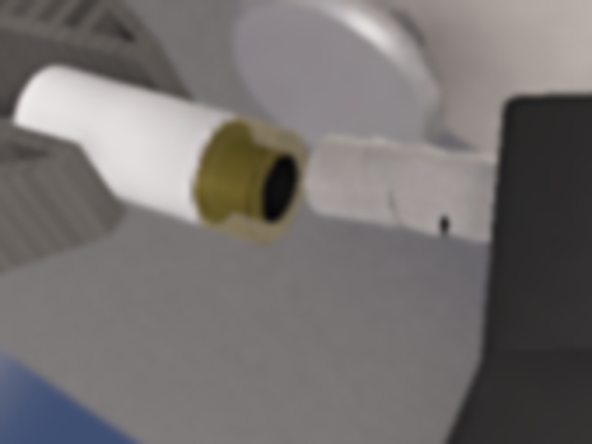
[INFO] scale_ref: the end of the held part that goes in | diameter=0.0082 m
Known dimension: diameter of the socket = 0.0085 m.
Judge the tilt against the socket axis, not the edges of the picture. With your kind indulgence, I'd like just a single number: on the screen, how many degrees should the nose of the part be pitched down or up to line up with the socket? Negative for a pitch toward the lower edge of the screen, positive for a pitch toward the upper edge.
+6.3°
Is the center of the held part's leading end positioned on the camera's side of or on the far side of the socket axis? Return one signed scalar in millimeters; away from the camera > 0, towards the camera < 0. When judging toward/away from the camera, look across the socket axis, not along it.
-12.2
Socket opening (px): [280, 188]
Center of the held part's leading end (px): [323, 173]
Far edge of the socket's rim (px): [296, 193]
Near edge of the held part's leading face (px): [306, 168]
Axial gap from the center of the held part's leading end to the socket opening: 11.0 mm
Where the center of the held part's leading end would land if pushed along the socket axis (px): [236, 148]
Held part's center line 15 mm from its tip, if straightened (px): [452, 210]
